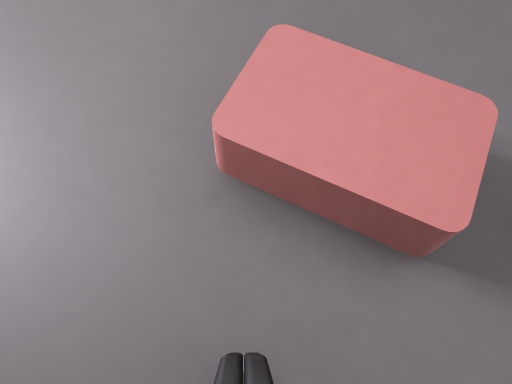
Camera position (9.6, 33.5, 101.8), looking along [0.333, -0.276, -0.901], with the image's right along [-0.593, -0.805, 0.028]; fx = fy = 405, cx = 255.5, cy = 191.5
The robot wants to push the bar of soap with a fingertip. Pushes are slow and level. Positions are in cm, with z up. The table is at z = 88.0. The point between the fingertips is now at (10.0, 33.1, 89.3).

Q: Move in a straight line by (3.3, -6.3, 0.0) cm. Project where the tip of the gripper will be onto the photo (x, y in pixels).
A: (333, 166)

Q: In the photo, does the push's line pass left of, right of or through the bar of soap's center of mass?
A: Through it

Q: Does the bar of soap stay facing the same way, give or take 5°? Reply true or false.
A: true

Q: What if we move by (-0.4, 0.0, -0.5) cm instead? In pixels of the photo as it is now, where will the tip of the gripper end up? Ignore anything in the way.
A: (251, 376)
